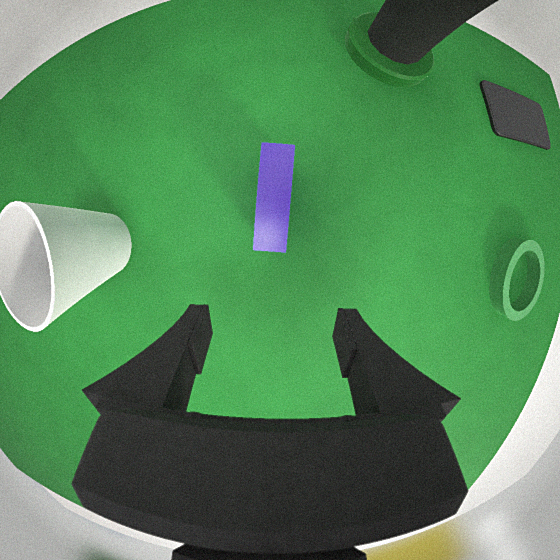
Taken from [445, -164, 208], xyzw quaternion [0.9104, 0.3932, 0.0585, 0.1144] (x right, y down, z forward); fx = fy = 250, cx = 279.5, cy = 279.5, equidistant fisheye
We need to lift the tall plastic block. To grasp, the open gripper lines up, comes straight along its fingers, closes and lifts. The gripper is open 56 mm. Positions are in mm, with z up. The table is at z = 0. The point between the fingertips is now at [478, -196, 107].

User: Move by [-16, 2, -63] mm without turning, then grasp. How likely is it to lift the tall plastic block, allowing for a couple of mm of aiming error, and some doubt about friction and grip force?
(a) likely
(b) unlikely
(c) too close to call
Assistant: b

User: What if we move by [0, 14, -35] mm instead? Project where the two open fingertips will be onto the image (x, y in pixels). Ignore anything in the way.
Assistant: [241, 279] and [339, 281]

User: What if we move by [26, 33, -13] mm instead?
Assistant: [302, 302] and [405, 303]

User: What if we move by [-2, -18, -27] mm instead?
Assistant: [200, 317] and [297, 320]

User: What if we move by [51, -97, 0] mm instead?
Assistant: [182, 451] and [263, 459]
